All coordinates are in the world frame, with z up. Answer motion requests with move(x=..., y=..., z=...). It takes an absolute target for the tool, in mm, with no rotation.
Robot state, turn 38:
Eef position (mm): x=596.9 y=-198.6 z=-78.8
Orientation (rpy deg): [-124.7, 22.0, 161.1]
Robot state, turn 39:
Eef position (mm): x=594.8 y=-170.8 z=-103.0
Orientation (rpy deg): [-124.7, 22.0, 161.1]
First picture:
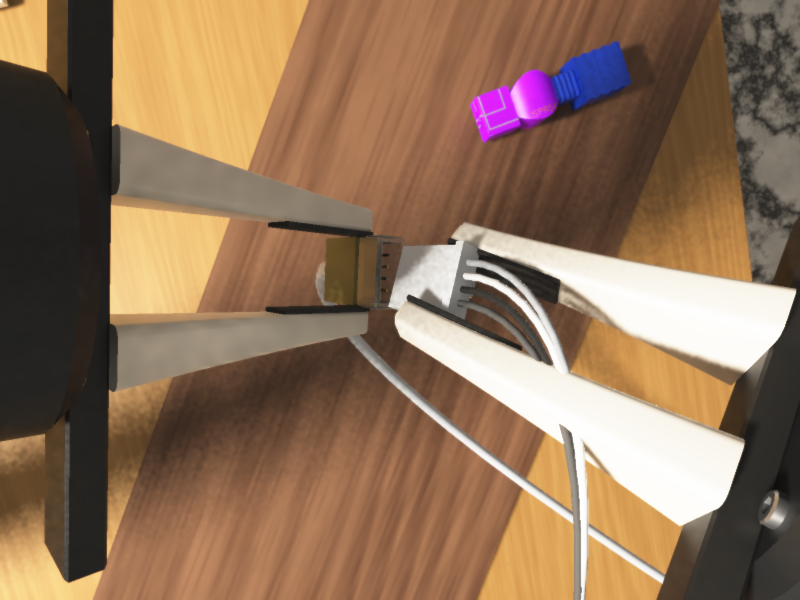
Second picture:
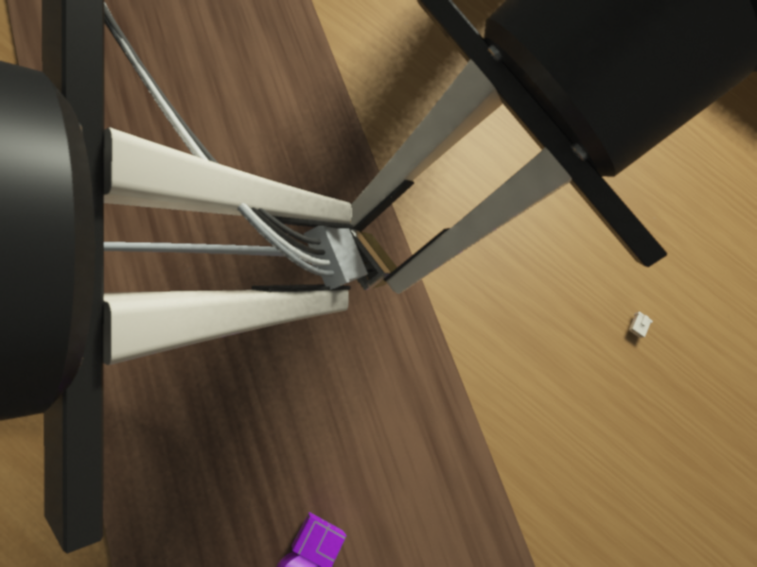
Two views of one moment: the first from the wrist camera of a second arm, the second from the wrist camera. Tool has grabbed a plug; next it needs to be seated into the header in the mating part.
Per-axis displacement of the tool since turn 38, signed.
x=-2.1 y=27.8 z=-24.2
